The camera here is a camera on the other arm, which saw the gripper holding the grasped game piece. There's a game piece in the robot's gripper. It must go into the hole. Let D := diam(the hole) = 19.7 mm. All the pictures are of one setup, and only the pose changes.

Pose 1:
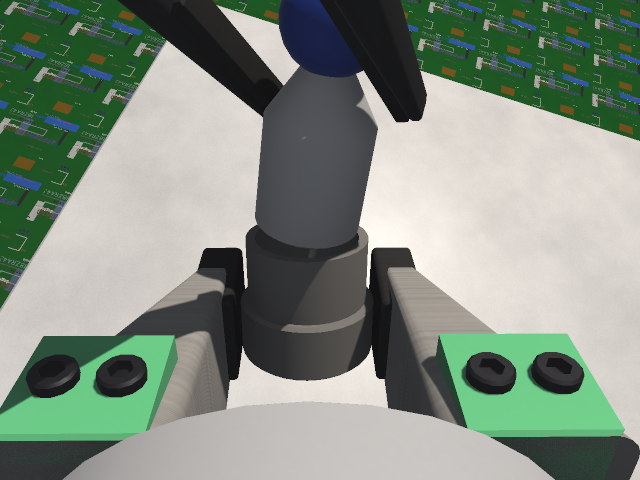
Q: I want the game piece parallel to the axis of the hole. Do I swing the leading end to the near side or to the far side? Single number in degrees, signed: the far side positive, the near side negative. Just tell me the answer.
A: -9
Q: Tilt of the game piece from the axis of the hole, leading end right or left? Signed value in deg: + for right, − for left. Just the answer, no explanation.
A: -7
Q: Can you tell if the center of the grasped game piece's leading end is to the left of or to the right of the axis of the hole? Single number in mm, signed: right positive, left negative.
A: 0.0
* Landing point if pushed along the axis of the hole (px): (306, 236)
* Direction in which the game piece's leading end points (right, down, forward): [-0.13, 0.84, 0.53]

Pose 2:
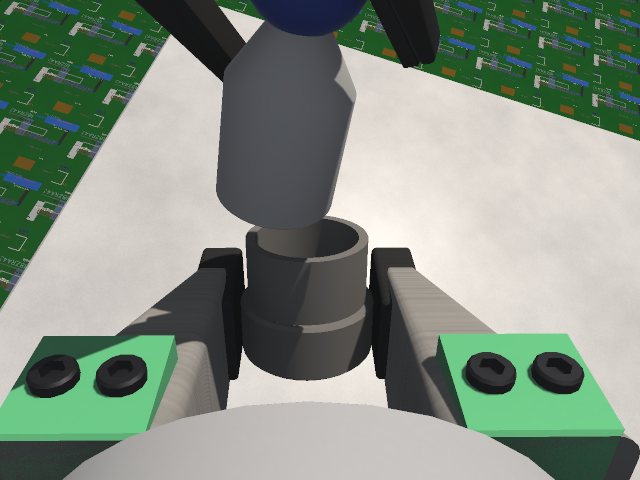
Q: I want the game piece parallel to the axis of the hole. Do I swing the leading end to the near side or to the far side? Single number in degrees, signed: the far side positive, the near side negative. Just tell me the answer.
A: -17
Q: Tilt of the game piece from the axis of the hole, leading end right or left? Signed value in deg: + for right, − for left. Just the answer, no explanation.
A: -9
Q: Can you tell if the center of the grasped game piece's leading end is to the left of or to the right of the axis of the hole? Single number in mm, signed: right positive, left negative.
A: -5.7
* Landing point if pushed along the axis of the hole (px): (275, 255)
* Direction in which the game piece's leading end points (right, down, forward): [-0.17, 0.76, 0.63]

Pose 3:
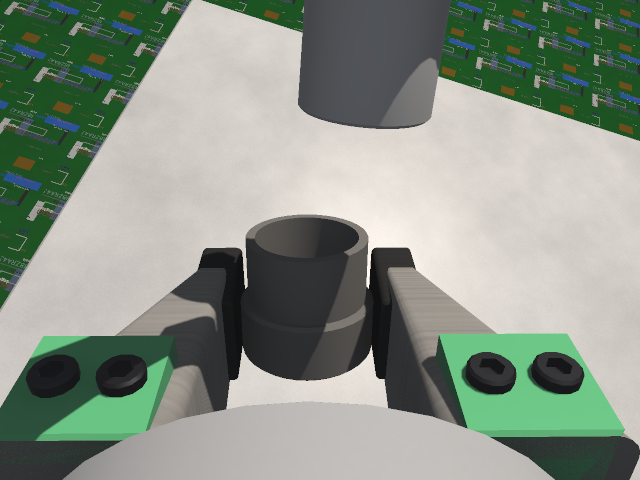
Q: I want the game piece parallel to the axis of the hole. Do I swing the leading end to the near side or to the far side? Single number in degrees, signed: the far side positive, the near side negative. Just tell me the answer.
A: -3
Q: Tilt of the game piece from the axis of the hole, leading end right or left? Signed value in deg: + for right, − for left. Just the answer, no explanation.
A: -4
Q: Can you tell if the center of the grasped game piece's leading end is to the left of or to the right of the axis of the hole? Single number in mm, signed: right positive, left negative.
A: 9.1
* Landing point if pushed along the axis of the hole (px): (357, 273)
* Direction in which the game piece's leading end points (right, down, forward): [-0.08, 0.89, 0.44]

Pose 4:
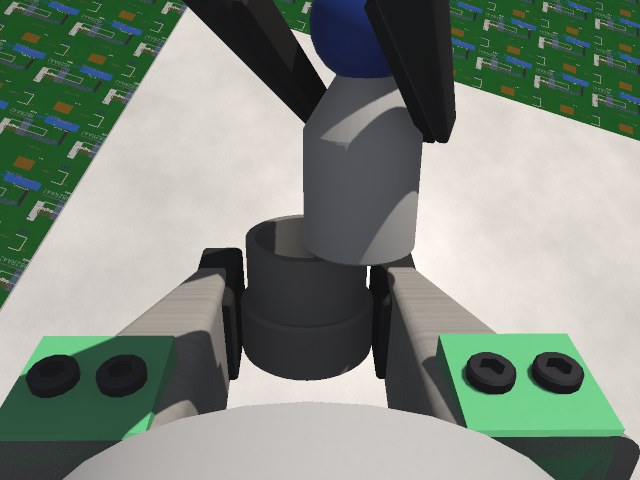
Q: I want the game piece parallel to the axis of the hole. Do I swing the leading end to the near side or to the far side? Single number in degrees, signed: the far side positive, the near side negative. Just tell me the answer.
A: 0
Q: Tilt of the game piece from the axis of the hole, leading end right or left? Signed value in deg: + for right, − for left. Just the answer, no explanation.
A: 0
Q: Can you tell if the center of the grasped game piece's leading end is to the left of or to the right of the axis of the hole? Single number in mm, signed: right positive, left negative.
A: 9.5
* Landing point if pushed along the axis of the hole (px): (358, 252)
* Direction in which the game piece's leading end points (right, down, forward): [0.00, 0.92, 0.40]

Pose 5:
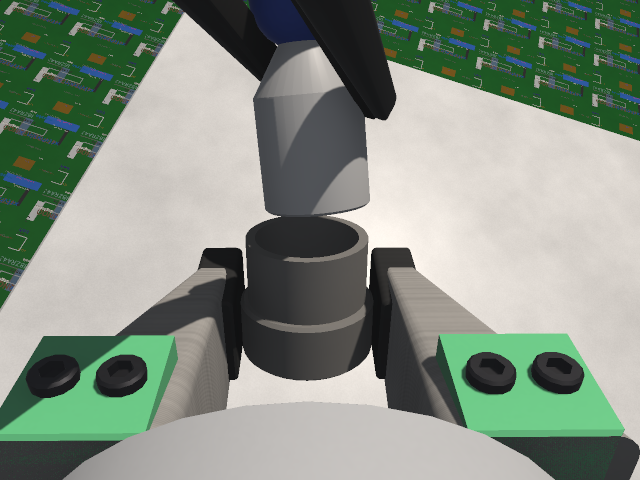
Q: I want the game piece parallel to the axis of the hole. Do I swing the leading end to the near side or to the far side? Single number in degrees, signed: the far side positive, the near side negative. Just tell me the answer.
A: 9
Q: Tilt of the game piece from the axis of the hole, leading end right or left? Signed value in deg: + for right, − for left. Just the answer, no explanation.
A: 5
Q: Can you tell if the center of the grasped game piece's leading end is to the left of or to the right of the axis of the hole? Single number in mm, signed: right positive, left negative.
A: 2.0
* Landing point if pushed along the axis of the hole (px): (317, 236)
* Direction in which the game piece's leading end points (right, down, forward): [0.09, 0.97, 0.24]

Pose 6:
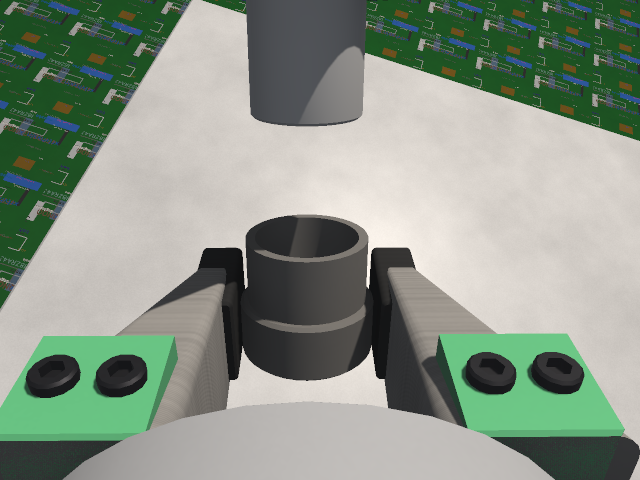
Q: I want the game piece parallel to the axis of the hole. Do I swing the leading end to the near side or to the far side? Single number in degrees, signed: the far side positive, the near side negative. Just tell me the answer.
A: 0
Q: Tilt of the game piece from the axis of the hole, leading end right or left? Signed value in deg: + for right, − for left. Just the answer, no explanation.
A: 0
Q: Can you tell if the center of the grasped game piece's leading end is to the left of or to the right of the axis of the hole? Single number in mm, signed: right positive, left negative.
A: 0.0
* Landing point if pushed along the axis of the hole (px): (306, 236)
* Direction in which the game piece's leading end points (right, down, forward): [0.00, 0.92, 0.40]
